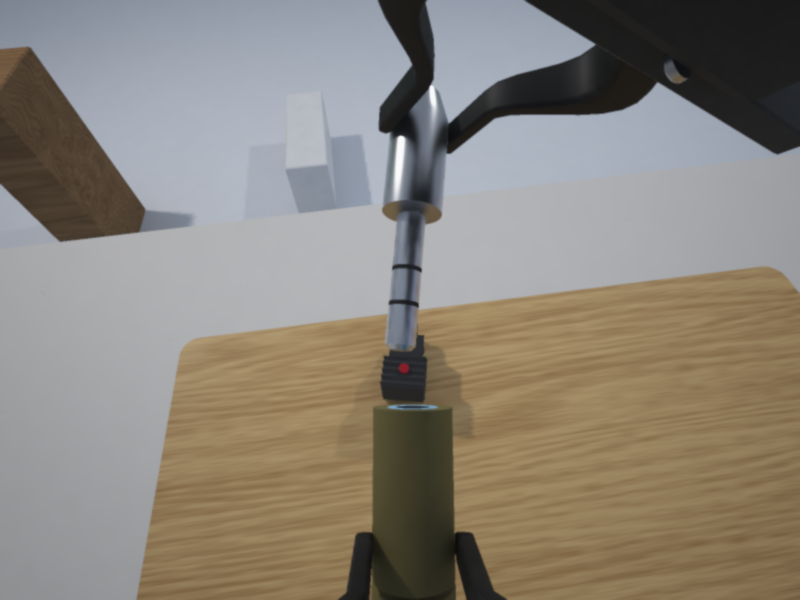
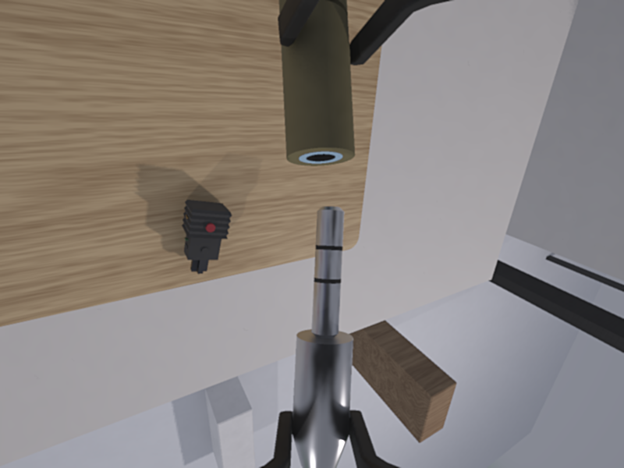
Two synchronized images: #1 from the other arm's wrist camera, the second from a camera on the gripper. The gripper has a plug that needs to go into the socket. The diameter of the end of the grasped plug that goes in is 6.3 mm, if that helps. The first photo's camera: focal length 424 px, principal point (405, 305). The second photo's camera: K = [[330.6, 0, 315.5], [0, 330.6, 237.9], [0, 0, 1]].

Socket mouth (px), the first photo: (412, 407)
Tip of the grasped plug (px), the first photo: (399, 350)
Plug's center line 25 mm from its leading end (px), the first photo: (409, 234)
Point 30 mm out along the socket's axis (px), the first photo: (411, 260)
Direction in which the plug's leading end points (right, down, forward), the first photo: [-0.09, 0.98, -0.19]
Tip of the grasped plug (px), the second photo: (330, 207)
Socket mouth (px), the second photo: (320, 157)
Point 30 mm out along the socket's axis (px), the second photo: (327, 288)
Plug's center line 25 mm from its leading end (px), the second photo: (325, 314)
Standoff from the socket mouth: 11.3 mm
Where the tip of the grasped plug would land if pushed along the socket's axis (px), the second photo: (328, 159)
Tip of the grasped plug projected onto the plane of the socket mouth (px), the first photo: (399, 406)
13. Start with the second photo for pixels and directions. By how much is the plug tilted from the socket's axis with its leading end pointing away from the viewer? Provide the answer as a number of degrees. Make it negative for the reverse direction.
1
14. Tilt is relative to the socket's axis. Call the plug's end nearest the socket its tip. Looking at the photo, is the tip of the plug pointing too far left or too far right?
It's pointing too far right.
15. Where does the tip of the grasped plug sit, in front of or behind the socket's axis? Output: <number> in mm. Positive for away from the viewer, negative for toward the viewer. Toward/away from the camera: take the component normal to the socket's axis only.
2.0
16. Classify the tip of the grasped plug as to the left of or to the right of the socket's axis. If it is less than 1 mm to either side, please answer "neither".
Right
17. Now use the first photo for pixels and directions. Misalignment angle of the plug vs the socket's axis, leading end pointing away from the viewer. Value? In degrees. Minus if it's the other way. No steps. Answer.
-2
